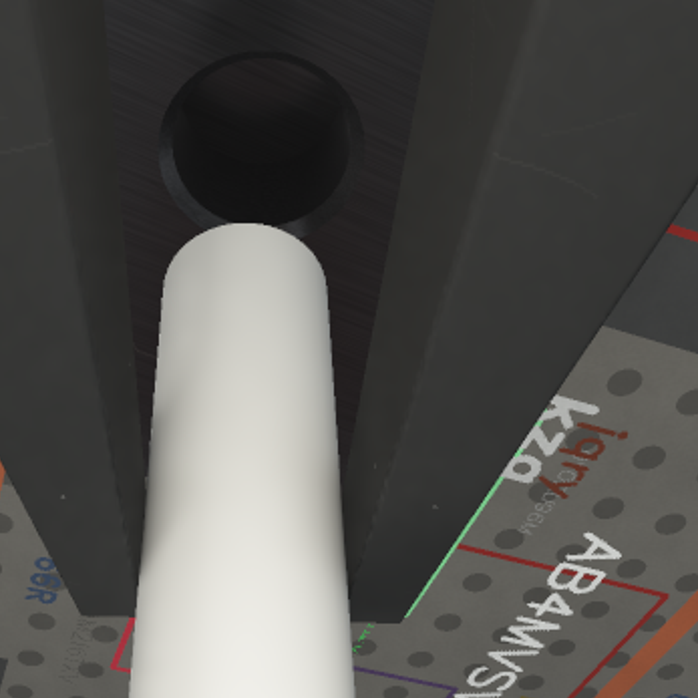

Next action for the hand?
Move the held tube 1.7 mm right. Then push it straight in.
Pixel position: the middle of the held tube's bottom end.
(245, 295)
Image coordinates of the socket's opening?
(261, 154)
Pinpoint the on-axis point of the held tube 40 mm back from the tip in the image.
(242, 595)
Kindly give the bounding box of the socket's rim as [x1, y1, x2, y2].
[171, 65, 350, 233]
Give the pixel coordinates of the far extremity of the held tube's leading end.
(245, 361)
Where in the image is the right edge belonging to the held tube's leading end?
(326, 295)
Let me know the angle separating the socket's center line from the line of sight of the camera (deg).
29 deg
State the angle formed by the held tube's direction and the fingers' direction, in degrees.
74 deg
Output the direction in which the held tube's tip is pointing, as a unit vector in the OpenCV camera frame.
[0.01, -0.76, 0.64]
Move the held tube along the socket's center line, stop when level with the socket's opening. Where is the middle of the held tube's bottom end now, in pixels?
(246, 146)
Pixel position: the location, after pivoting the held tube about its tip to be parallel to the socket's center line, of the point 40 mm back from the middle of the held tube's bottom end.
(241, 595)
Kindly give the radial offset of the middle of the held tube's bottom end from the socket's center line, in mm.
2.0 mm
